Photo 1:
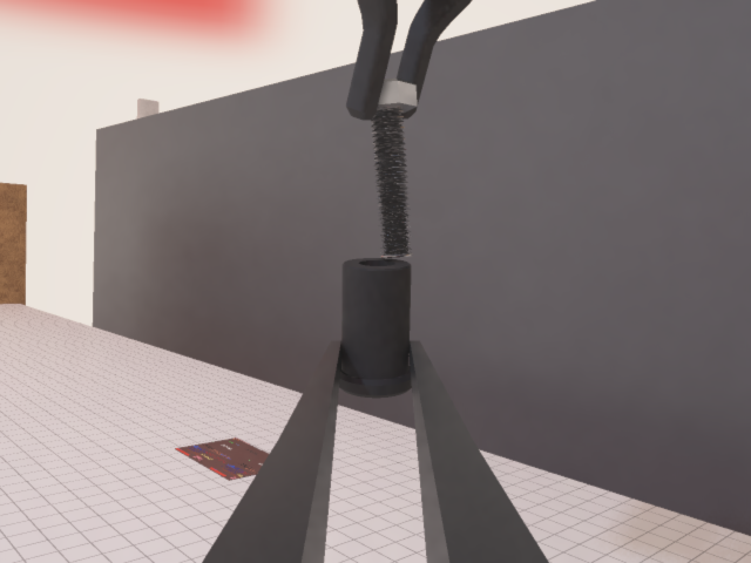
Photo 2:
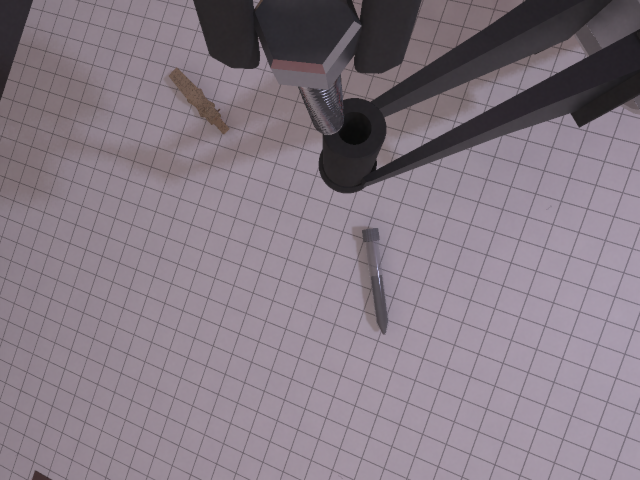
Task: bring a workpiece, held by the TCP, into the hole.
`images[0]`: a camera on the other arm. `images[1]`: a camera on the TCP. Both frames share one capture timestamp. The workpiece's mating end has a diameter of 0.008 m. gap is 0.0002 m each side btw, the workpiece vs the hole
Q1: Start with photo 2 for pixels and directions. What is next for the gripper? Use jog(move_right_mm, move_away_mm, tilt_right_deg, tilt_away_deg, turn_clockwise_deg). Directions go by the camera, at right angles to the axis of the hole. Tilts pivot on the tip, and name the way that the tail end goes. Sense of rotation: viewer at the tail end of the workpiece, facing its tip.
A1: jog(6.6, -1.3, 4, 9, 0)
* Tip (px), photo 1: [397, 257]
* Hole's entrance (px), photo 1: [376, 263]
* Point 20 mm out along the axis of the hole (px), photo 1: [378, 175]
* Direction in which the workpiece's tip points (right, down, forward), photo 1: [0.07, 1.00, 0.05]
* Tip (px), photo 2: [328, 119]
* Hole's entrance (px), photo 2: [354, 128]
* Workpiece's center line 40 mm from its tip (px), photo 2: [304, 17]
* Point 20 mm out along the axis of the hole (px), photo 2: [363, 81]
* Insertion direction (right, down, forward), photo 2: [0.02, 0.08, 1.00]
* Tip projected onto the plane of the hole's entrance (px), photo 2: [328, 120]
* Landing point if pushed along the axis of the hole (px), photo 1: [397, 260]

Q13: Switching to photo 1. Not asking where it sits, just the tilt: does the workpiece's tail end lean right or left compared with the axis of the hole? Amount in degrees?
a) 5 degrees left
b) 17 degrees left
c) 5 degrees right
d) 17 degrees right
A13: a

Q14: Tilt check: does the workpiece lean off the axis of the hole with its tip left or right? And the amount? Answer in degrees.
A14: Right, 5 degrees

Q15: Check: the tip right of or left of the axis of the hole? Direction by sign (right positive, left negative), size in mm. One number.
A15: +4.7
